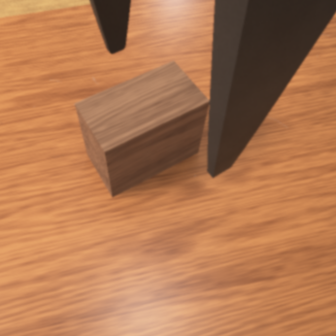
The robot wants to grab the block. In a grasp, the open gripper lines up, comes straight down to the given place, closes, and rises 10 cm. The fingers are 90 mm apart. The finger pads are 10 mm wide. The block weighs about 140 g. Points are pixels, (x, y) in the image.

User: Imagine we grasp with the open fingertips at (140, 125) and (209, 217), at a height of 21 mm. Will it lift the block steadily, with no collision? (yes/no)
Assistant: no
